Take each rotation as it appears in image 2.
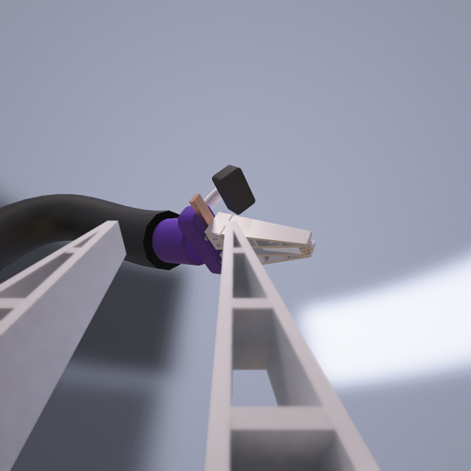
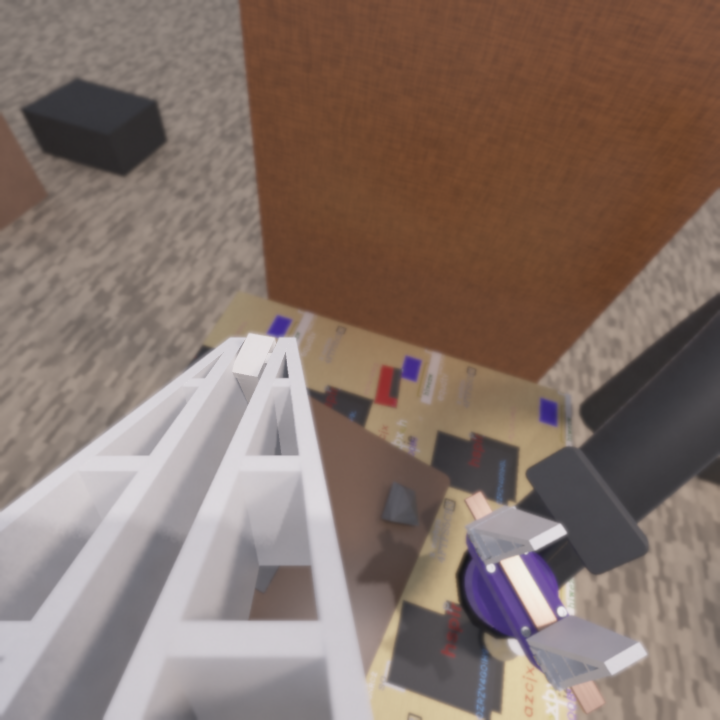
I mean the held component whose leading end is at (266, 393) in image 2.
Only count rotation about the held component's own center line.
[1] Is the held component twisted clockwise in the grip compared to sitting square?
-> yes

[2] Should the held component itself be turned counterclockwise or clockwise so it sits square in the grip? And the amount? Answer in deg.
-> counterclockwise, 12.6°
